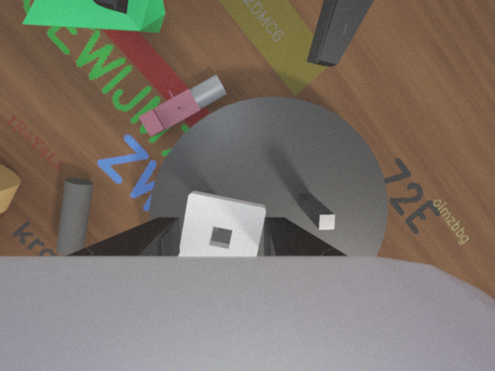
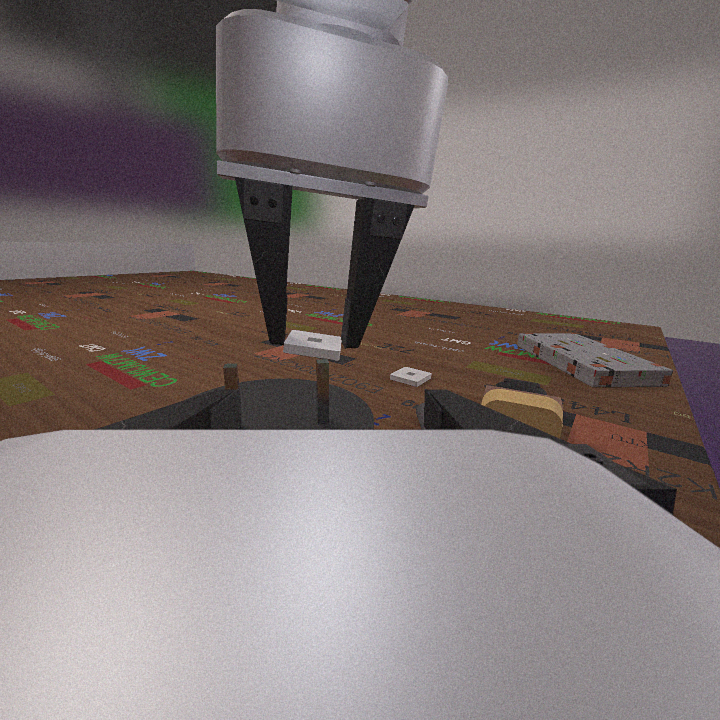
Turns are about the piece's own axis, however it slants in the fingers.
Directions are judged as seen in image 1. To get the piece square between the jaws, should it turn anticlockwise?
Yes
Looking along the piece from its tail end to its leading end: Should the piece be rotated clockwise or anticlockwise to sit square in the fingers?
Anticlockwise
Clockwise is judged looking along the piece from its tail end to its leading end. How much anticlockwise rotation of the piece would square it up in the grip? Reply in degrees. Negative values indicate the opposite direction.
11
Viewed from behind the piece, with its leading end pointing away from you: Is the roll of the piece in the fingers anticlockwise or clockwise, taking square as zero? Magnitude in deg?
11 deg clockwise
